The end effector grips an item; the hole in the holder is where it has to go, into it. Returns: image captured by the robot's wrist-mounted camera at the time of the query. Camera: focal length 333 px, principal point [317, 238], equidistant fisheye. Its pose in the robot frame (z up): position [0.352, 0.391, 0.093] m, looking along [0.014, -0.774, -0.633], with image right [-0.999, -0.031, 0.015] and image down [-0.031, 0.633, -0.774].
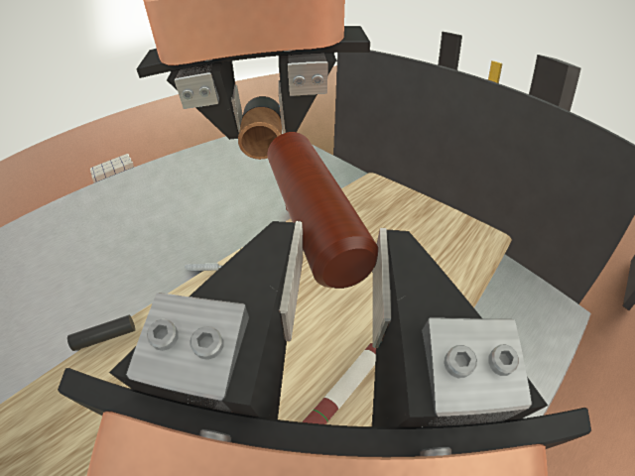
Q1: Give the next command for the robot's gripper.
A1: Tilt the item's rear end 11 degrees left and 7 degrees away from the camera, pivoting on its tip. Move the item 12.8 mm left and 14.0 mm away from the camera. Then guide it straight in.
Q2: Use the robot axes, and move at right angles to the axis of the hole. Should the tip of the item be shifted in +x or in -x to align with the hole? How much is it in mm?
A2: +x, 13.9 mm
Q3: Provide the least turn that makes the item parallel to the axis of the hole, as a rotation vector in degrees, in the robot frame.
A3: [-6, -2, -11]
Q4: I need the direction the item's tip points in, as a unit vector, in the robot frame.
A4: [0.32, -0.95, 0.04]
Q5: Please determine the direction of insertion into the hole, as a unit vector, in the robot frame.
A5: [0.12, -0.98, 0.15]
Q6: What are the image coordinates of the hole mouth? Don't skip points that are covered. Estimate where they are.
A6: [259, 141]
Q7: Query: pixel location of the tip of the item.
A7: [288, 150]
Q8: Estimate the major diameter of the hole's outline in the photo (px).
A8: 37 px
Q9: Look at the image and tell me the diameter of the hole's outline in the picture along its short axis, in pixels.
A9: 31 px
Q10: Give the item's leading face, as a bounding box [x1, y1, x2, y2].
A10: [271, 134, 305, 165]
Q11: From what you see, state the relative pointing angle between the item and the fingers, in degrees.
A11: 23 degrees
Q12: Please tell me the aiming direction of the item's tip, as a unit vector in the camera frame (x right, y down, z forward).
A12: [-0.29, -0.64, 0.71]
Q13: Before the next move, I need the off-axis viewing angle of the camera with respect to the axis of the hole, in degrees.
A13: 31 degrees
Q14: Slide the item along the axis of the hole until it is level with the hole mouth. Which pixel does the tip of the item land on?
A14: [287, 117]
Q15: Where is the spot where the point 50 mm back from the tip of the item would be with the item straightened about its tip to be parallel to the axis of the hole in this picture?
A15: [293, 245]
